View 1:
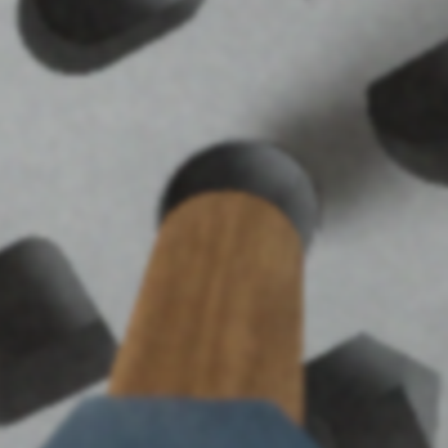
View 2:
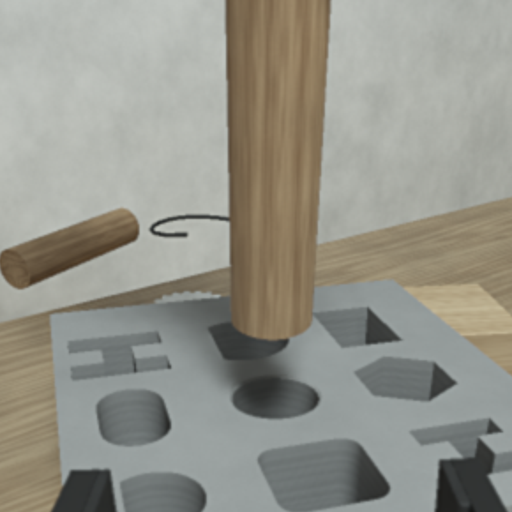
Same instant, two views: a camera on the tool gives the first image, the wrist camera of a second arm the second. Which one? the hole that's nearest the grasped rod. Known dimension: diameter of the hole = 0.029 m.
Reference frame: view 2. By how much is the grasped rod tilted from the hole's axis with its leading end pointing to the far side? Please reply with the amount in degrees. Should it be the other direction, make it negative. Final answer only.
+6

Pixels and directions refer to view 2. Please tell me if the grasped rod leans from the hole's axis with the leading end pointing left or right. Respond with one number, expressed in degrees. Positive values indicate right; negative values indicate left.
-1

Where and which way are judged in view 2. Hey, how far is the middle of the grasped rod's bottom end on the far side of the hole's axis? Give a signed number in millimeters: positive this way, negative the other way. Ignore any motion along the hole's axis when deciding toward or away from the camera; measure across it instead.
-3.4

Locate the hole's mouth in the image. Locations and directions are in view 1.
(239, 218)

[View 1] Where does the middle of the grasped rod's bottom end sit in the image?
(227, 263)

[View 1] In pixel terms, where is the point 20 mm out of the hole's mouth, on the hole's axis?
(246, 249)

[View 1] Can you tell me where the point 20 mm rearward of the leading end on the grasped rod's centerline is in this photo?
(220, 309)

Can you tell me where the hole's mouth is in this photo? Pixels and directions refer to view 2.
(275, 395)

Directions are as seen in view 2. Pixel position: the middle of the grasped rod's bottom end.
(271, 318)

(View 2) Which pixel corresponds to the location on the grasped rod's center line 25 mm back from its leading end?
(273, 240)

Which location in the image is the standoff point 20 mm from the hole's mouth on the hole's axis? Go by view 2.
(275, 340)

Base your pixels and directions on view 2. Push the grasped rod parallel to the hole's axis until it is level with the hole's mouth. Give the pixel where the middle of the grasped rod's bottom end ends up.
(272, 400)

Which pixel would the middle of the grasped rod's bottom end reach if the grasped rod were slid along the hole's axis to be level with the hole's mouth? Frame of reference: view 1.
(219, 216)
